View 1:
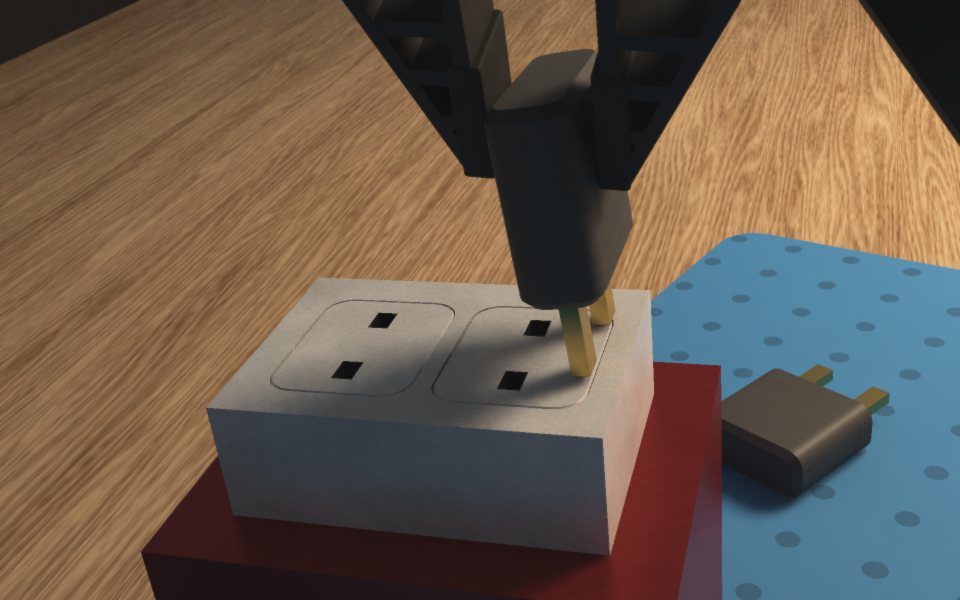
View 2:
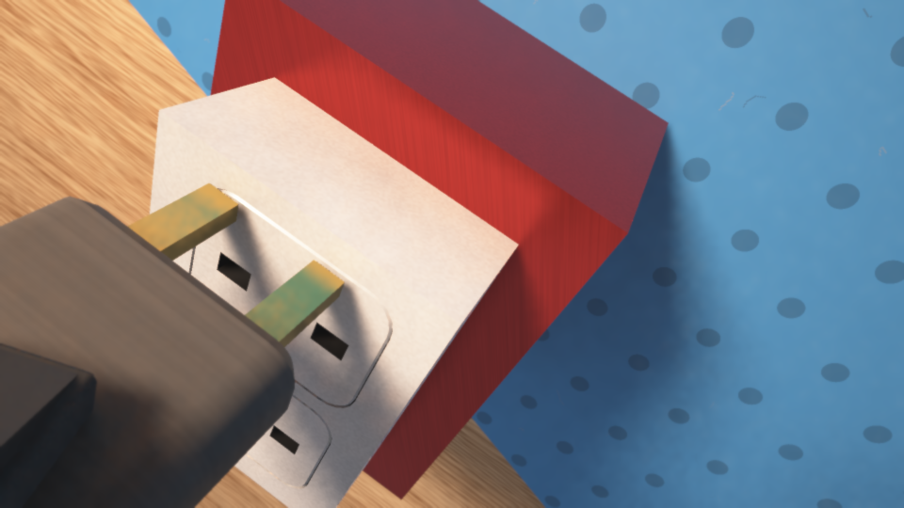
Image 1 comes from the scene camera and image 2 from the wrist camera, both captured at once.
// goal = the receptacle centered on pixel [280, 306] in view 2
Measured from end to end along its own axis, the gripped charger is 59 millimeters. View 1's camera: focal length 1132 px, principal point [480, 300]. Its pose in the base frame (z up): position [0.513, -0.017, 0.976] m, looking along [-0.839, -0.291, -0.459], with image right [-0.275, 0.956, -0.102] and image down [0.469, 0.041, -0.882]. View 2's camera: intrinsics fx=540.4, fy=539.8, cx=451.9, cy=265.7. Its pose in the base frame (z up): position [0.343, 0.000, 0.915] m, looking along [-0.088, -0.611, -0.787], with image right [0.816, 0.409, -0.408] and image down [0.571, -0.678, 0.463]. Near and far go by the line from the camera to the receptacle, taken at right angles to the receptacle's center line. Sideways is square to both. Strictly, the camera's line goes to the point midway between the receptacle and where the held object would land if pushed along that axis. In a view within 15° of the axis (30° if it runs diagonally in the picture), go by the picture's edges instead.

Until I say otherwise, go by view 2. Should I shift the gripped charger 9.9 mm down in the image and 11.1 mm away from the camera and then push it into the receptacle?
No. Swing the gripped charger's rear end 6° towards the camera, pivoting on its tip. Then make that move, and guide it straight in.
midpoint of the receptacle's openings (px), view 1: [525, 353]
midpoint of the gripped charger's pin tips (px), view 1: [595, 344]
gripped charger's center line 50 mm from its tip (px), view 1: [553, 120]
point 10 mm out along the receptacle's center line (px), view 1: [521, 312]
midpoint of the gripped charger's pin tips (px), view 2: [276, 238]
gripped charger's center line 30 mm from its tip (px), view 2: [110, 354]
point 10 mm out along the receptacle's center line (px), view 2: [241, 337]
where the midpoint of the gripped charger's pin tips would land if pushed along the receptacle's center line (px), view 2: [278, 237]
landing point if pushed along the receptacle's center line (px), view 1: [595, 346]
